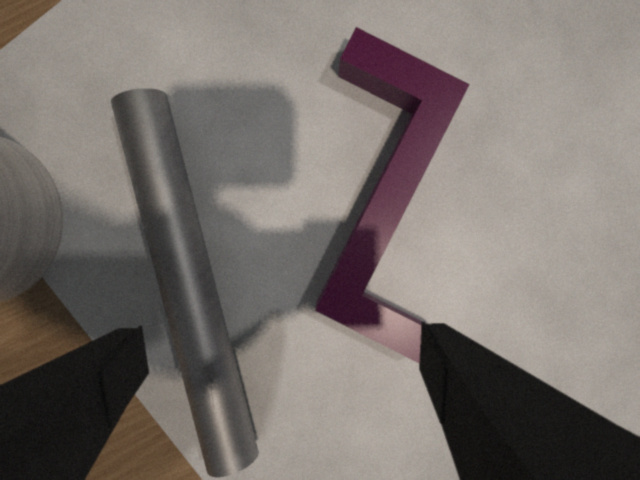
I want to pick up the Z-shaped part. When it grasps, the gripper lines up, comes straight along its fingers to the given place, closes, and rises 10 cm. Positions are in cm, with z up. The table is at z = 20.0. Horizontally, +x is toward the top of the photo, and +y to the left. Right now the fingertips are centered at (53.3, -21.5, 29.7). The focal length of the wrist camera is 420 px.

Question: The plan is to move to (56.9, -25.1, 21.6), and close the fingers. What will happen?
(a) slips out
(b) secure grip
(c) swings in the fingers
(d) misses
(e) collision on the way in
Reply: b

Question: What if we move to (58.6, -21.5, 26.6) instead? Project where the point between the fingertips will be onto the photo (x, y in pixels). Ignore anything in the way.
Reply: (292, 144)

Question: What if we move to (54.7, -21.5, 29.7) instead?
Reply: (284, 285)

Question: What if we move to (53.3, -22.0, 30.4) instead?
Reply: (305, 357)
